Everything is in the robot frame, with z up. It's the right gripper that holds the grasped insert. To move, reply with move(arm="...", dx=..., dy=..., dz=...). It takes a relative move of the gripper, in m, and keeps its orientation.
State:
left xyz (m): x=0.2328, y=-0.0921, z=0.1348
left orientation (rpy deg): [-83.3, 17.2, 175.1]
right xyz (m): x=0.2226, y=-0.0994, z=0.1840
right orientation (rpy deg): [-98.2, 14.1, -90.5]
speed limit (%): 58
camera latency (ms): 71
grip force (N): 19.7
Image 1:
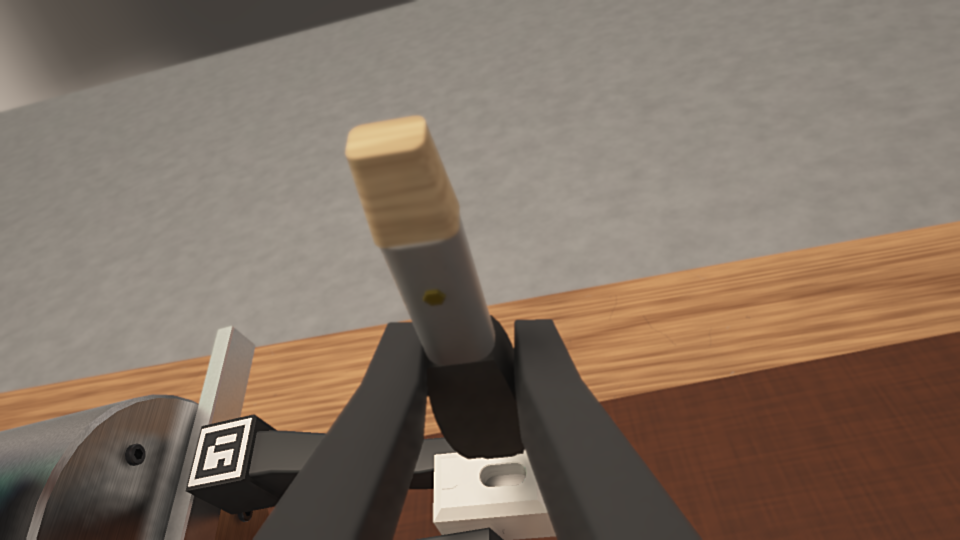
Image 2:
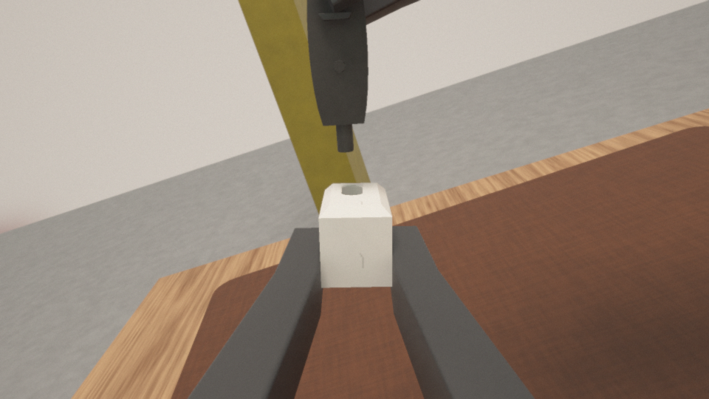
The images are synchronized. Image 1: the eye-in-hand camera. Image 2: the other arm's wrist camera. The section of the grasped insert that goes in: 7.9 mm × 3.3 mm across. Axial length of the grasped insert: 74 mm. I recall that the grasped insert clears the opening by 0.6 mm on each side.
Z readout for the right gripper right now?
0.1840 m

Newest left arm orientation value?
[-83.3, 17.2, 175.1]
